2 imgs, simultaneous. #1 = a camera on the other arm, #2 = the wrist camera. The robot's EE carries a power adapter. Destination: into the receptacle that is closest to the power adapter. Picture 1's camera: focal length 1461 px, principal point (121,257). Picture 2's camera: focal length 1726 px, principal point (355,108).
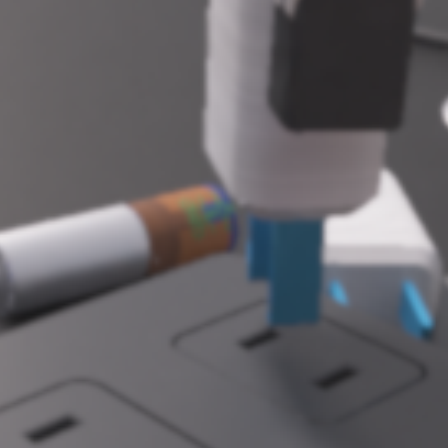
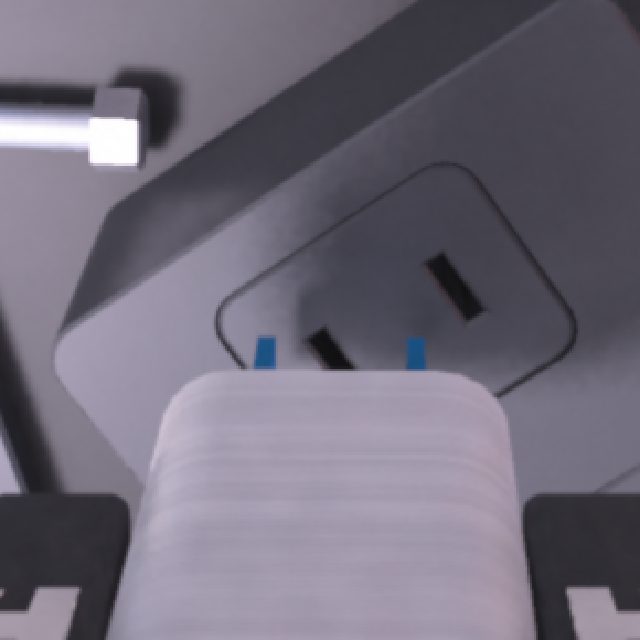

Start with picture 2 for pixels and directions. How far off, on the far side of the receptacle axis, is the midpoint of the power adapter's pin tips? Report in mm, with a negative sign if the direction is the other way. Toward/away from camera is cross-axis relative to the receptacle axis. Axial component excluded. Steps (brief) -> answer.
Picture 2: tip at (341,368), receptacle at (396,327)
Picture 1: tip at (281,301), receptacle at (297,356)
Let g be the gap along the axis, d the offset away from picture 2's camera, and s the offset to the right in picture 2
s ≈ -4.9 mm
In picture 2 it looks 3.2 mm out along the axis: 0.4 g + 0.91 d + 0.04 s = 3.2
In picture 1 it looks 6.8 mm out along the axis: 0.88 g - 0.14 d - 0.46 s = 6.8
Solving: g = 5.4 mm, d = 1.4 mm
Answer: 1.4
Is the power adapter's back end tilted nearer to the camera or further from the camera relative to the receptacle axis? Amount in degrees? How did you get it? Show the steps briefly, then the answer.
Tip at (341,368)
30 mm back along its center line: (330,563)
If it were straight, that would be at (338,553)
The difference has a component of 9.6 px further from the camera
At about 12.72 px/mm, that's 9.6 / 12.72 = 0.8 mm
Its back end leans asin(0.8 / 30) = 2° that way, so its tip points nearer to the camera
Answer: Further, 2°
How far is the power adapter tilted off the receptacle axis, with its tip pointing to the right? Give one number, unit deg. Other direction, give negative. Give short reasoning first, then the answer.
Tip at (341,368)
30 mm back along its center line: (330,563)
If it were straight, that would be at (338,553)
The difference has a component of 7.9 px to the left
At about 14.39 px/mm, that's 7.9 / 14.39 = 0.5 mm
Its back end leans asin(0.5 / 30) = 1° that way, so its tip points to the right
Answer: 1
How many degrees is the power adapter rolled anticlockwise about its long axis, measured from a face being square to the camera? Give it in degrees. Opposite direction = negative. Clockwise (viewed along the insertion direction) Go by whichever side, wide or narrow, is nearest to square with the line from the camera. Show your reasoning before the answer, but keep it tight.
Across its tip, its midline runs from (259,367) to (423,368)
Square to the camera, that would run from (259,363) to (423,372)
So it's rolled about 3° anticlockwise
Answer: 3
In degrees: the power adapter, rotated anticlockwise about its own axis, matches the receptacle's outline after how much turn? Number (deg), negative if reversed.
35
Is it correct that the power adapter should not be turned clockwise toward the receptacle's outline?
Yes
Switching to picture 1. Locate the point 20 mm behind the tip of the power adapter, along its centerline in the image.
(290,154)
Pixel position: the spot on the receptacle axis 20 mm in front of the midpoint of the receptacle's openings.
(312,211)
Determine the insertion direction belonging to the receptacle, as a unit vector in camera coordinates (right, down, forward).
[-0.03, 0.90, 0.43]
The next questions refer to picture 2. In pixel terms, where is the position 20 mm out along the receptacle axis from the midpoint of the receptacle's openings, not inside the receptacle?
(402,432)
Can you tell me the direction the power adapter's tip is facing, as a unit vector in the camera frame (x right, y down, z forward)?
[0.02, -0.31, 0.95]
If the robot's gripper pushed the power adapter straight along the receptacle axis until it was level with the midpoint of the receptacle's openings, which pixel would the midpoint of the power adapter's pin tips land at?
(341,342)
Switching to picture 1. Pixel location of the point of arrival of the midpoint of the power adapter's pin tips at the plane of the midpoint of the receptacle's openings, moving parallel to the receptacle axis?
(278,338)
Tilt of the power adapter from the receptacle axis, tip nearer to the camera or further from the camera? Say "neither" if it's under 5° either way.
neither
